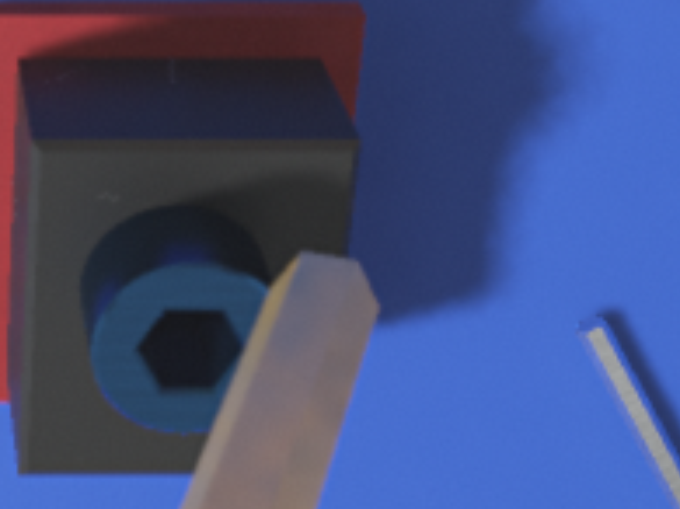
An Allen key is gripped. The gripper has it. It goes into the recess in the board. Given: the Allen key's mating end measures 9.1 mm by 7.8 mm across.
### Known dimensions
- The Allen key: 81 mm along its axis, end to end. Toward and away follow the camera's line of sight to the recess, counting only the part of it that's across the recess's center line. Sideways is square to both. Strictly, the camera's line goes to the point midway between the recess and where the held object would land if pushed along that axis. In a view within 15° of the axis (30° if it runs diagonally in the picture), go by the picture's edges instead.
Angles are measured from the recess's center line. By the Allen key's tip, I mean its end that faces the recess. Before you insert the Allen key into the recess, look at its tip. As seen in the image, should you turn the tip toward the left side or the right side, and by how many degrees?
The left side, 19 degrees
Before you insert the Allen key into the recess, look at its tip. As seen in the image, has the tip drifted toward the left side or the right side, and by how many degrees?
The right side, 19 degrees
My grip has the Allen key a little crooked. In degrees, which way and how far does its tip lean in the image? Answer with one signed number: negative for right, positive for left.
-19°
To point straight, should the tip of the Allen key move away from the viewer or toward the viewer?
toward
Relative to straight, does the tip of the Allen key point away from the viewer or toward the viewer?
away
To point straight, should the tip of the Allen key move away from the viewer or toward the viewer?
toward
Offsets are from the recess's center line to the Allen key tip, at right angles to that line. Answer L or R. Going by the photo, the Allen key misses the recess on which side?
R
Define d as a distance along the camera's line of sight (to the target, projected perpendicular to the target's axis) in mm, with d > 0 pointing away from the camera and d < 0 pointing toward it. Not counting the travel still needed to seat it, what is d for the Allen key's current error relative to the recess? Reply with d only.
-8.9
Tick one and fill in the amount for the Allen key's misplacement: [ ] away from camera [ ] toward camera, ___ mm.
Toward camera, 8.9 mm
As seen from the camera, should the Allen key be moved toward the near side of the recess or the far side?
far
